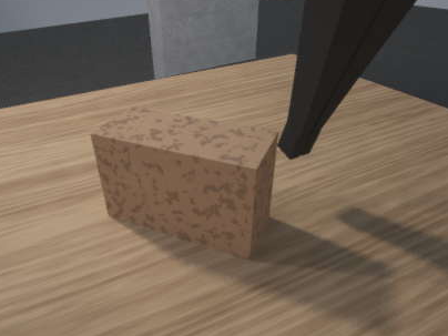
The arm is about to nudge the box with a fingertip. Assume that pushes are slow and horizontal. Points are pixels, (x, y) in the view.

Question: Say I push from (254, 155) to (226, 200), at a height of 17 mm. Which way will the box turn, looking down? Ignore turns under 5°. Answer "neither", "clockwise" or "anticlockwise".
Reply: clockwise
